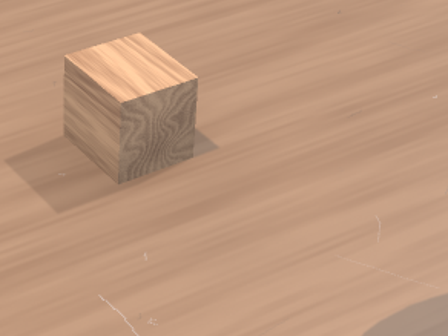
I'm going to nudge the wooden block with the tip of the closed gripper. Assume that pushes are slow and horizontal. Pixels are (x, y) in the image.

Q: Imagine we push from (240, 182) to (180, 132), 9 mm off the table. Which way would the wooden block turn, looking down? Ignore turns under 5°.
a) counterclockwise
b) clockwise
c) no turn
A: a
